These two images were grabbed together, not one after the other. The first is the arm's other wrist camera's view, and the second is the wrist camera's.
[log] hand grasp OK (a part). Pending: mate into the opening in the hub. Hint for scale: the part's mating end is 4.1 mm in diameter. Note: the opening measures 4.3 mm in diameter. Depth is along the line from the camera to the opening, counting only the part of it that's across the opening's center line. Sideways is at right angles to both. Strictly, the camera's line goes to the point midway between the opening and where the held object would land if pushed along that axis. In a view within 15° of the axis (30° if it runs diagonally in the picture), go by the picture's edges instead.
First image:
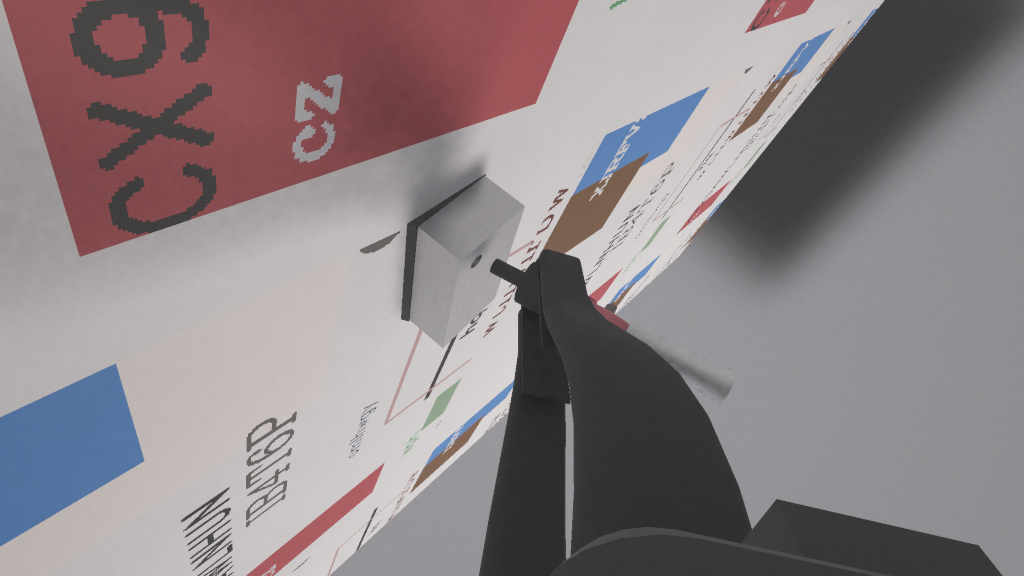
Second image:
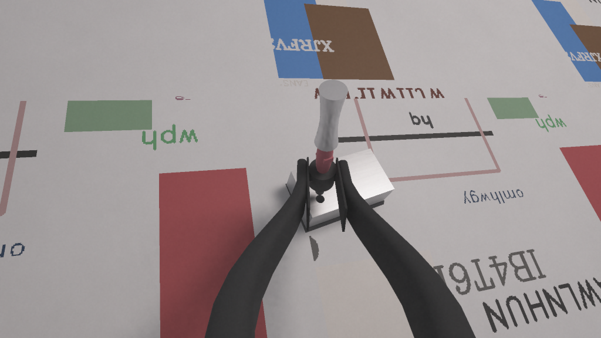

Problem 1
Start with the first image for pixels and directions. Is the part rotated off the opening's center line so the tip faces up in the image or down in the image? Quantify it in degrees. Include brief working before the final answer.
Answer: Tip at (494, 265)
50 mm back along its center line: (675, 360)
If it were straight, that would be at (653, 391)
The difference has a component of 37.3 px up in the image
At about 4.25 px/mm, that's 37.3 / 4.25 = 8.8 mm
Its rear end leans asin(8.8 / 50) = 10° that way, so its tip points down in the image
Final answer: down, 10°
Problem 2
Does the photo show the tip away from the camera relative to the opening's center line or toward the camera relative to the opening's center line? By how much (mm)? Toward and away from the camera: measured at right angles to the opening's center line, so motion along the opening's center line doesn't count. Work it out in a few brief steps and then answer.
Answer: The first image: tip at (494, 265), opening at (476, 261)
The second image: tip at (319, 191), opening at (320, 198)
Let g be the gap along the axis, d the offset away from the first image's camera, and s the offset downward in the first image
s ≈ -2.0 mm
In the first image it looks 4.1 mm out along the axis: 0.96 g + 0.29 d = 4.1
In the second image it looks 2.9 mm out along the axis: 0.49 g + 0.87 d - 0.07 s = 2.9
Solving: g = 4.0 mm, d = 0.9 mm
Final answer: away, 0.9 mm
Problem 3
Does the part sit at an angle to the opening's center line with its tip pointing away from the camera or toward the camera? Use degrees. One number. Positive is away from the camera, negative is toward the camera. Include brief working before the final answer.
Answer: If it were straight, the part would be seen about 75° from end-on
It's seen about 72° from end-on
Its rear end leans 75 - 72 = 3° toward the camera, so its tip points away from the camera
Final answer: 3
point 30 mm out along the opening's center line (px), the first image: (568, 334)
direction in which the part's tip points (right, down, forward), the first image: [-0.85, -0.45, 0.26]
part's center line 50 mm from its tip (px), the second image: (329, 118)
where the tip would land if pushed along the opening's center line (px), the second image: (317, 195)
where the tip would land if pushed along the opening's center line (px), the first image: (482, 255)
